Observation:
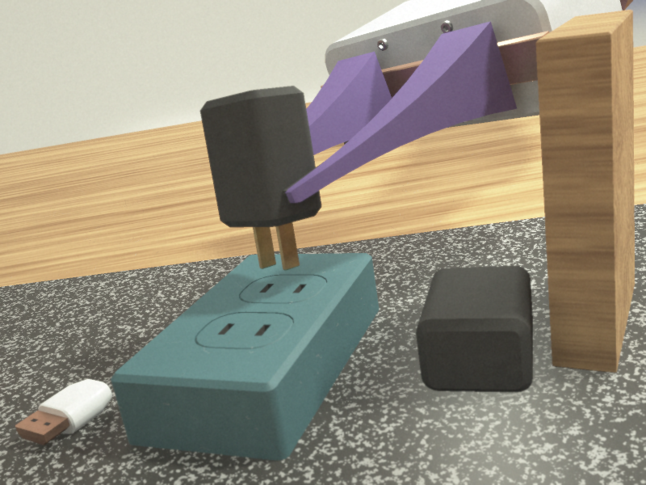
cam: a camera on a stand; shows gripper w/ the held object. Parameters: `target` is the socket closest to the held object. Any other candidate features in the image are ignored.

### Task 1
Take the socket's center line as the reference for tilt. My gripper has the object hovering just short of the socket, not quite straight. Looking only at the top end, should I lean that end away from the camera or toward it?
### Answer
Toward the camera.

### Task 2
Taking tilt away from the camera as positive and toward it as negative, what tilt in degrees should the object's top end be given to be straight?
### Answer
-10°
